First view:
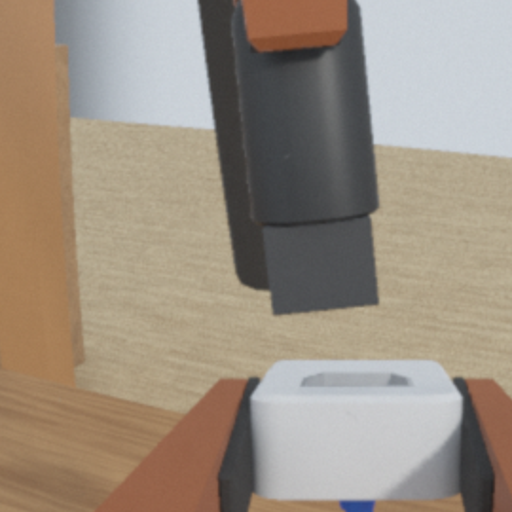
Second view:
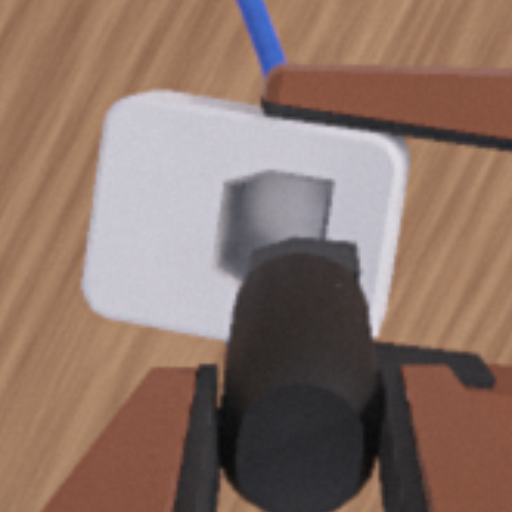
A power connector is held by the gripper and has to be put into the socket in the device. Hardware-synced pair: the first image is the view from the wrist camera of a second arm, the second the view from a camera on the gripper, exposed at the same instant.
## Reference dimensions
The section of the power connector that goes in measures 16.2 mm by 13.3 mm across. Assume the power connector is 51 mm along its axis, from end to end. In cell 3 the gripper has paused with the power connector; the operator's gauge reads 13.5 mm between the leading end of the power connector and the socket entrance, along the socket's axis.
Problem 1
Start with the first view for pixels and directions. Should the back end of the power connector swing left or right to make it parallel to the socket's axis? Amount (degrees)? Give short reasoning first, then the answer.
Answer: Tip at (325, 301)
30 mm back along its center line: (305, 110)
If it were straight, that would be at (325, 111)
The difference has a component of 19.0 px left
At about 6.41 px/mm, that's 19.0 / 6.41 = 3.0 mm
Its back end leans asin(3.0 / 30) = 6° that way, so its tip points right
Answer: 6° right
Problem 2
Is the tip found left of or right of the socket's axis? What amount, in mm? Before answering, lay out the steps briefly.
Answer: Tip at (325, 301), socket at (357, 379)
Gap along the axis ≈ 13.5 mm
Pushed straight in, it lands at (325, 386)
Its miss has a component of 31.9 px left
Scale that way ≈ 6.18 px/mm
Offset = 31.9 / 6.18 = 5.2 mm
Answer: 5.2 mm left
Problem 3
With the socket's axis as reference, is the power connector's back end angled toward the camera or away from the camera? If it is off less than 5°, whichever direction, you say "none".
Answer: toward
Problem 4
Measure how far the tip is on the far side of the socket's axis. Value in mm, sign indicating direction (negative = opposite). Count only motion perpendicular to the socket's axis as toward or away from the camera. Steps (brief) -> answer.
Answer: The first view: tip at (325, 301), socket at (357, 379)
The second view: tip at (299, 296), socket at (271, 234)
Let g be the gap along the axis, d the offset away from the first view's camera, and s the offset to the right in the first view
s ≈ -5.2 mm
In the first view it looks 12.3 mm out along the axis: 0.99 g + 0.15 d = 12.3
In the second view it looks 8.4 mm across the axis (down is positive): -0.77 d - 0.63 s = 8.4
Solving: g = 13.4 mm, d = -6.7 mm
Answer: -6.7
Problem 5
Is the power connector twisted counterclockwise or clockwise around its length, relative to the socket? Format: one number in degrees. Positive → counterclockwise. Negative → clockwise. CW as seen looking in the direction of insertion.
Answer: 3
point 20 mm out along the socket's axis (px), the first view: (357, 259)
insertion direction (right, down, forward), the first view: [0.00, 1.00, -0.03]
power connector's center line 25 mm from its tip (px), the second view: (299, 362)
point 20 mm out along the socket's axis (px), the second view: (245, 258)
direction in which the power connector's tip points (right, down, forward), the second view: [0.00, -0.18, 0.98]
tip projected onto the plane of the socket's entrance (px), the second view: (313, 278)
